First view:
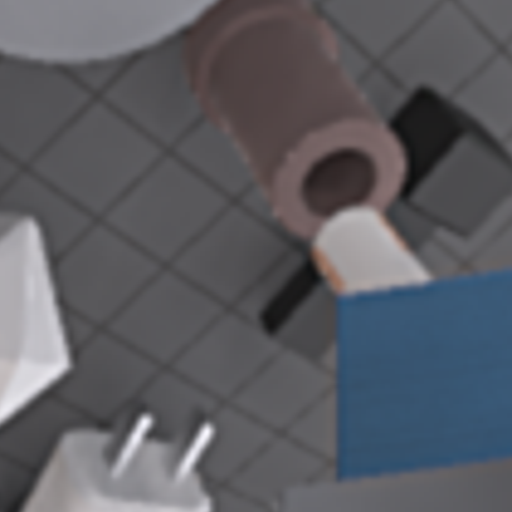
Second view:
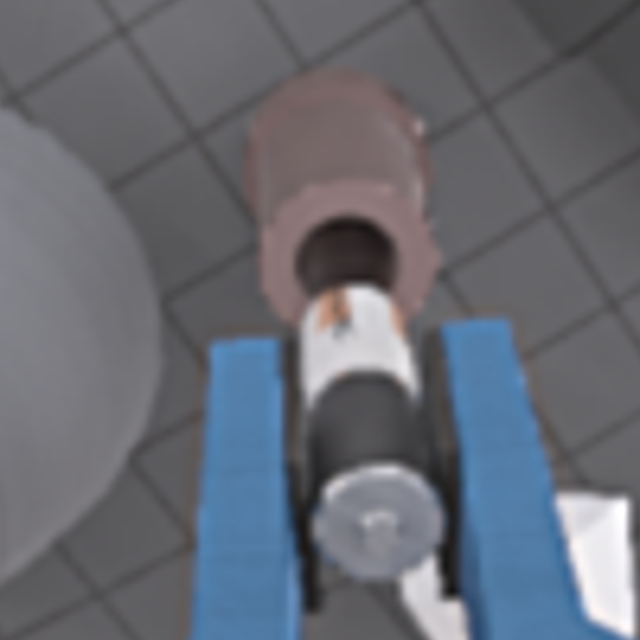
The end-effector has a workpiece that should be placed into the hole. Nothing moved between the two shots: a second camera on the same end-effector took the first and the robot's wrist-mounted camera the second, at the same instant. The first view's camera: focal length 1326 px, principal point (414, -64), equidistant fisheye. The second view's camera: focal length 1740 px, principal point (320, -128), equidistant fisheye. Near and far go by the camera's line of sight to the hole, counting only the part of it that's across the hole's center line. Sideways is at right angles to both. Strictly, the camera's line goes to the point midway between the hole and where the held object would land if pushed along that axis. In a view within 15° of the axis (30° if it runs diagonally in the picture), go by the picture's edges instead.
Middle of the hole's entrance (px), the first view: (339, 183)
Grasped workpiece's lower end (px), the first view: (349, 239)
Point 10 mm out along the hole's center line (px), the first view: (367, 225)
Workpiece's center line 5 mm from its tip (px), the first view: (365, 261)
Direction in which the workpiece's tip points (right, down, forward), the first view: [-0.45, -0.40, 0.80]
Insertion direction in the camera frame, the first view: [-0.41, -0.41, 0.81]
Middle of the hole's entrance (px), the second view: (347, 264)
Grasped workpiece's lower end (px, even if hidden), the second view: (352, 332)
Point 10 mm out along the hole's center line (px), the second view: (351, 299)
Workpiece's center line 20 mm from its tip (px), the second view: (363, 409)
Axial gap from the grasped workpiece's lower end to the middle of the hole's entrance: 11.3 mm
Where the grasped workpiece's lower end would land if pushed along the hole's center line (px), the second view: (348, 290)
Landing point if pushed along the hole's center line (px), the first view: (318, 191)
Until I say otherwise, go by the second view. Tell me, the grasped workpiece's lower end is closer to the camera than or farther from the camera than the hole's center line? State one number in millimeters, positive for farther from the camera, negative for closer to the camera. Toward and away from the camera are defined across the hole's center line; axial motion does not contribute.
3.2
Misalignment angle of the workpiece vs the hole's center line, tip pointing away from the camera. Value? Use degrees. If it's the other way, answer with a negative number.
3
